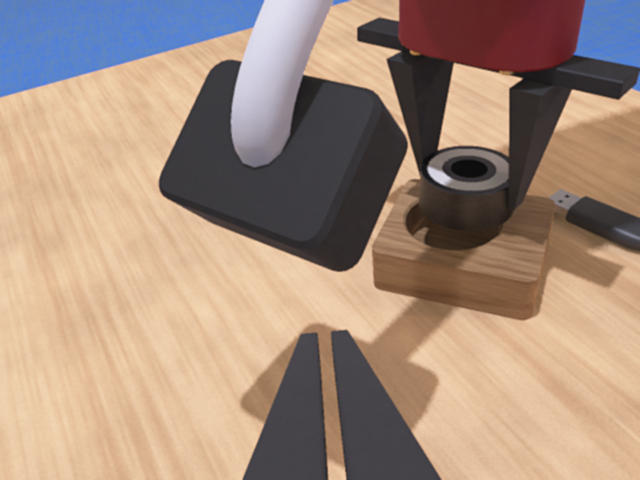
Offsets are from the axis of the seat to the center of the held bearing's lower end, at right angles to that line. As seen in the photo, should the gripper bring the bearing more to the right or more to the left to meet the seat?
It should bring it more to the left.
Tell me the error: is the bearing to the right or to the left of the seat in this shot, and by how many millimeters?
To the right, 5.0 millimeters
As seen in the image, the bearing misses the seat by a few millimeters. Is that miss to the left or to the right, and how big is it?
To the right, 5.0 mm
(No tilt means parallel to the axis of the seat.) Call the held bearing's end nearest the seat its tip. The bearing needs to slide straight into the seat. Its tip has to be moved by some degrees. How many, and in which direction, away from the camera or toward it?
2 degrees, away from the camera.
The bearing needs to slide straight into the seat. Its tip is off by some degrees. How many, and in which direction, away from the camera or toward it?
2 degrees, toward the camera.
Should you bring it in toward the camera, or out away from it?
In toward the camera
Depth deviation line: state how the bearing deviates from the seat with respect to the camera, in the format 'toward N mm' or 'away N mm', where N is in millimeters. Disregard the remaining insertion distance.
away 3.9 mm
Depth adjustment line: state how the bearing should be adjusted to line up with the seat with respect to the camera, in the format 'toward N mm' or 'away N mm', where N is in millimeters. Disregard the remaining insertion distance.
toward 3.9 mm
